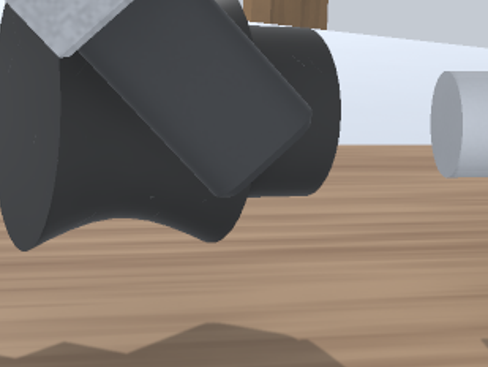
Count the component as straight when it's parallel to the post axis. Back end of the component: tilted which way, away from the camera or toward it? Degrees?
Toward the camera, 13°
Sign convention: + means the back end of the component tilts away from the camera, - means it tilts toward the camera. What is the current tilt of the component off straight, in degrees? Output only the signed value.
-13
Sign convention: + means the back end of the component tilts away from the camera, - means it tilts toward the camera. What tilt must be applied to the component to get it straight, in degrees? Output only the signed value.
+13
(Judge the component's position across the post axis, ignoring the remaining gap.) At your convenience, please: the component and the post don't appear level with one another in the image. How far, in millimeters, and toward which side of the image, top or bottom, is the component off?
Toward the top, 2 mm
